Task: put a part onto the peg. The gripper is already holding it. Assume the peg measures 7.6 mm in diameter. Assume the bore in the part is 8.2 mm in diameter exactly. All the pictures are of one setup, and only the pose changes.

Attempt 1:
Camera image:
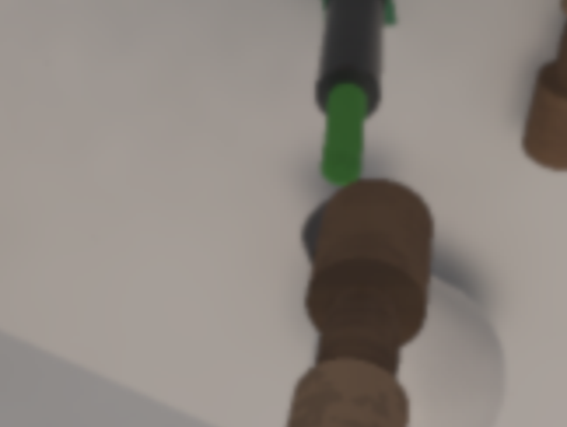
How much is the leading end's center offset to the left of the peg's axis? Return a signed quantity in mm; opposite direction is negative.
-7

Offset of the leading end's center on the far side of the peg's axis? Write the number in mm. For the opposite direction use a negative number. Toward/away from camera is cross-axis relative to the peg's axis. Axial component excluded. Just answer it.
-3
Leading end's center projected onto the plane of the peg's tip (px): [380, 162]

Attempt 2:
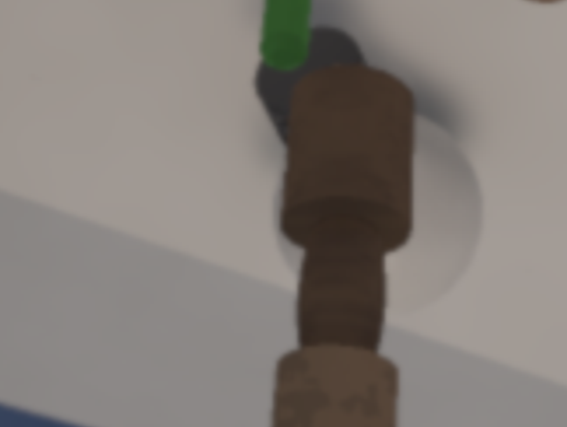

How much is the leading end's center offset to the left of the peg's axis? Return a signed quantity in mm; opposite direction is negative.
-11
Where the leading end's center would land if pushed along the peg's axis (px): [353, 60]

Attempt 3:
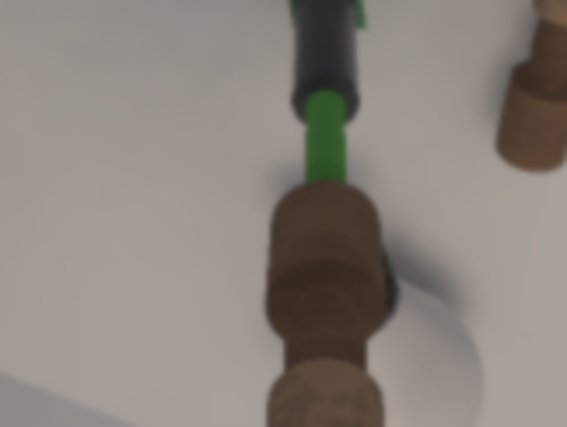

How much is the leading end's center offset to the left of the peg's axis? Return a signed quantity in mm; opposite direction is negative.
0

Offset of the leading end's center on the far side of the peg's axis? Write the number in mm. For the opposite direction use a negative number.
0
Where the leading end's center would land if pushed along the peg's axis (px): [325, 183]

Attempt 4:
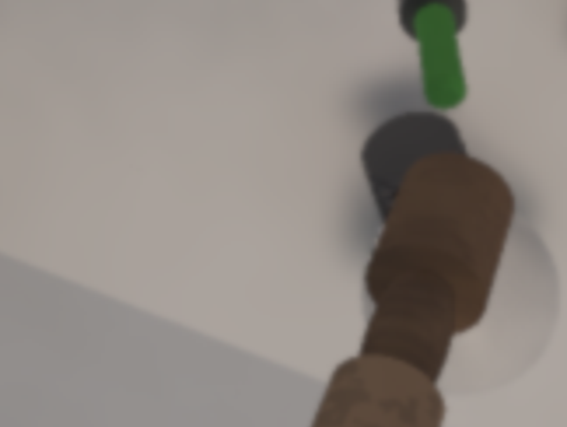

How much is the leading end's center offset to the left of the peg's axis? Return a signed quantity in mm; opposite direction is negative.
1

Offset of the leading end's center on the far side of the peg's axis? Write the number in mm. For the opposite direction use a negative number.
3
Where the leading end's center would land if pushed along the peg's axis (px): [444, 112]
